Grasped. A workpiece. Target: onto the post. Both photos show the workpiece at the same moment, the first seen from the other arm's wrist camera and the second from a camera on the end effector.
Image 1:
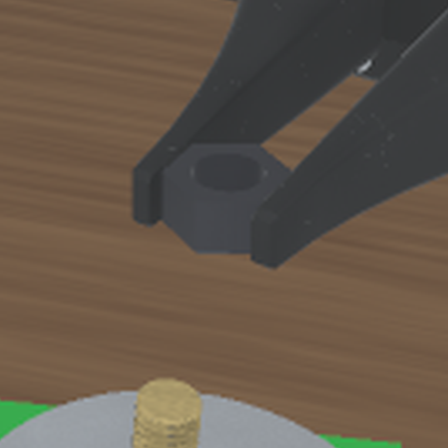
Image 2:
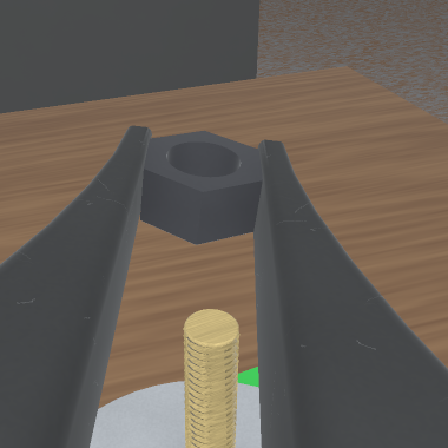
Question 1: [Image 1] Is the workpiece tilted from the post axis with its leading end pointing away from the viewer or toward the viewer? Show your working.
If it were straight, the workpiece would be seen about 54° from end-on
It's seen about 58° from end-on
Its back end leans 58 - 54 = 4° away from the viewer, so its leading end points toward the viewer
=> toward
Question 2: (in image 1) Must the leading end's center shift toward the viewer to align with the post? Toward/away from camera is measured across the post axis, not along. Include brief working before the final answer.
Image 1: leading end at (227, 223), post at (169, 399)
Image 2: leading end at (197, 209), post at (211, 325)
Let g be the gap along the axis, d the offset away from image 1's camera, and s the offset to the right in image 1
s ≈ 6.4 mm
In image 1 it looks 30.5 mm out along the axis: 0.75 g + 0.66 d - 0.01 s = 30.5
In image 2 it looks 19.7 mm out along the axis: 0.75 g - 0.59 d - 0.28 s = 19.7
Solving: g = 34.4 mm, d = 7.3 mm
=> yes
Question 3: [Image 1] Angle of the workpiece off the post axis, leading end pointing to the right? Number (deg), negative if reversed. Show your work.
Leading end at (227, 223)
10 mm back along its center line: (227, 173)
If it were straight, that would be at (233, 175)
The difference has a component of 5.3 px to the left
At about 5.97 px/mm, that's 5.3 / 5.97 = 0.9 mm
Its back end leans asin(0.9 / 10) = 5° that way, so its leading end points to the right
=> 5
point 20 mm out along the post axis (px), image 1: (179, 310)
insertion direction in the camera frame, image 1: [-0.04, 0.89, 0.46]
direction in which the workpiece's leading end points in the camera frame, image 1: [0.04, 0.92, 0.40]
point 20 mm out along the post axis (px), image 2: (212, 247)
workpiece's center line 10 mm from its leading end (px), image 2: (203, 159)
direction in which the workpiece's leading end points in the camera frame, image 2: [-0.06, 0.87, 0.49]
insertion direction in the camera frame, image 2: [0.04, 0.88, 0.47]
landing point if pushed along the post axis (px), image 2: (197, 356)
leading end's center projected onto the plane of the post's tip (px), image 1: (208, 378)
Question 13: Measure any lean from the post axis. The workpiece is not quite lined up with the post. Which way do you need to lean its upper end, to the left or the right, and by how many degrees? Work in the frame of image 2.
To the left, 6°
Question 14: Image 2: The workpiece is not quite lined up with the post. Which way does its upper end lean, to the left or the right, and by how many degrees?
To the right, 6°
